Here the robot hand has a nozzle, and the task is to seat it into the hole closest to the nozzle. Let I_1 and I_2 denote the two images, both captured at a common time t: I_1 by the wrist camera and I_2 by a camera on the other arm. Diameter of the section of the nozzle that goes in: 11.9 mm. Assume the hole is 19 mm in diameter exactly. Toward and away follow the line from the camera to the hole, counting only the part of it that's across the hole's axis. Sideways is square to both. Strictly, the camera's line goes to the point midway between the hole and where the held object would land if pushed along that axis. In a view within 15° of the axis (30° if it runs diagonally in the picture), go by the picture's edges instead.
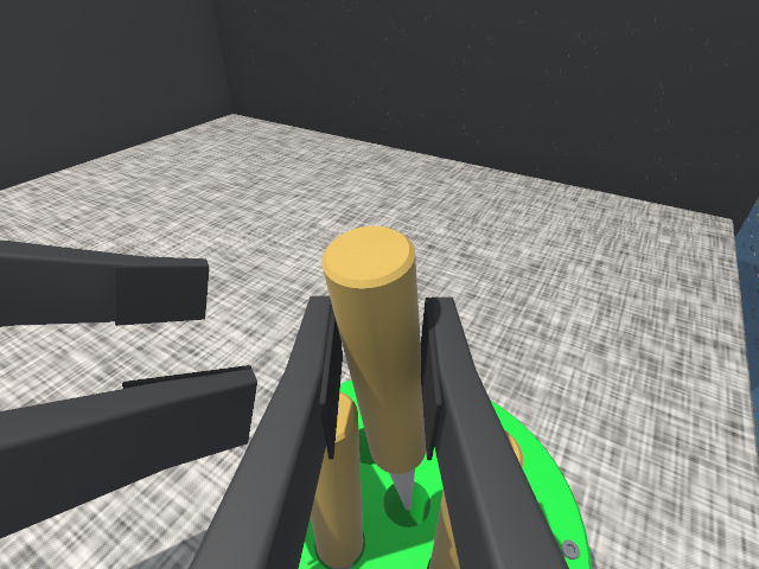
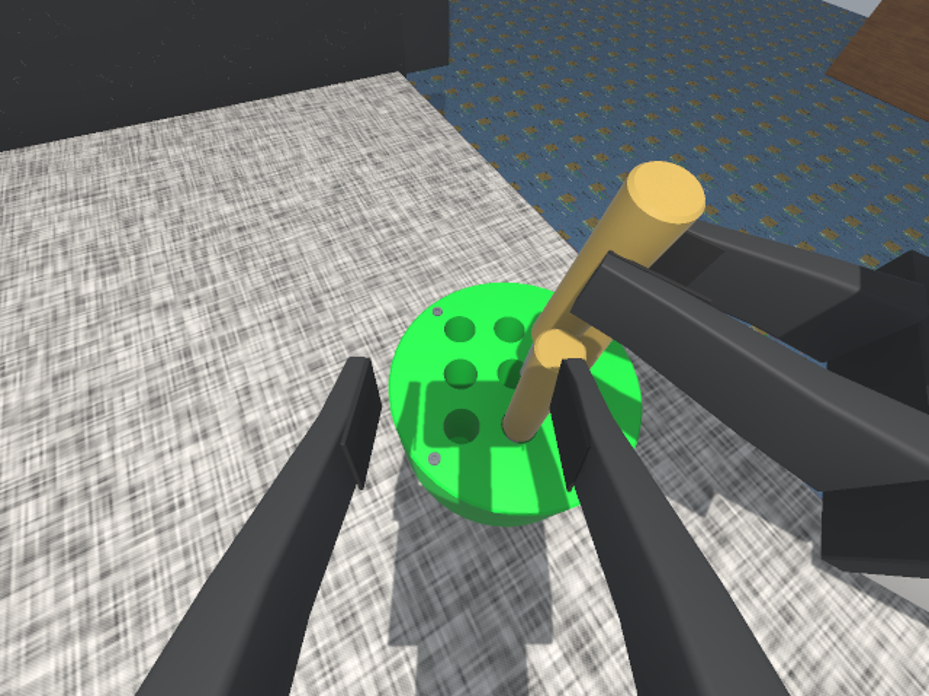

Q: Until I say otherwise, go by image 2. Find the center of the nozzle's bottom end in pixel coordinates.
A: [521, 373]
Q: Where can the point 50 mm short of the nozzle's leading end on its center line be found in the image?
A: [550, 337]
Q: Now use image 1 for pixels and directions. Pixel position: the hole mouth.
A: [407, 502]
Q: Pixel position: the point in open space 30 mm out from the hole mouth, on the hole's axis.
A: [410, 461]
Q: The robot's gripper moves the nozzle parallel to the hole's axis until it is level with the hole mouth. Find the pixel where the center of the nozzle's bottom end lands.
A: [407, 512]
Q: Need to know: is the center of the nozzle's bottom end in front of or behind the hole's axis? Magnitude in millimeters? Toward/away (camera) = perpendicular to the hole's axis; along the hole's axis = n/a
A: In front, 3.9 mm
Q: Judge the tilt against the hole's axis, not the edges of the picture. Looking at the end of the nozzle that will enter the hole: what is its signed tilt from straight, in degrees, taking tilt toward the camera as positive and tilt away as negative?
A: -8°
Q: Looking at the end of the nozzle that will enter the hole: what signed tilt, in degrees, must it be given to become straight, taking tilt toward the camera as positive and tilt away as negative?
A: 8°
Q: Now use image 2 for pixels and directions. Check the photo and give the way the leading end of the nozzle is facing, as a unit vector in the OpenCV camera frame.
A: [-0.09, 0.37, 0.92]
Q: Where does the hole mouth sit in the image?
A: [513, 373]
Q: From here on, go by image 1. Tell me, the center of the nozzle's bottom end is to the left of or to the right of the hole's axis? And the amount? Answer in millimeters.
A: Right, 0.5 mm
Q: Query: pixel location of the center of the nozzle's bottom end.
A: [407, 506]
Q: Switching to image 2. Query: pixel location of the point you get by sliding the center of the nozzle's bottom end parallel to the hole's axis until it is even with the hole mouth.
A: [520, 376]
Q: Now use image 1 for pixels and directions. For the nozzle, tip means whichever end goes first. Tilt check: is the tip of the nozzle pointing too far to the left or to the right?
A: right
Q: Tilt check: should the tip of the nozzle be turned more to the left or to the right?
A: left
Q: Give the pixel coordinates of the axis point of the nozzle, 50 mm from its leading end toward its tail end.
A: [398, 448]
